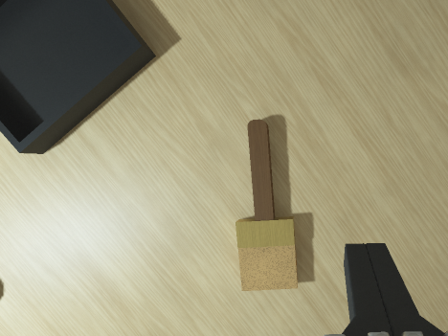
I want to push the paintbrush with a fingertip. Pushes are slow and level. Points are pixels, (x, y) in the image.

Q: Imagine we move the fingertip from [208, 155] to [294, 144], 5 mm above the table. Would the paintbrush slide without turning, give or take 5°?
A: No.
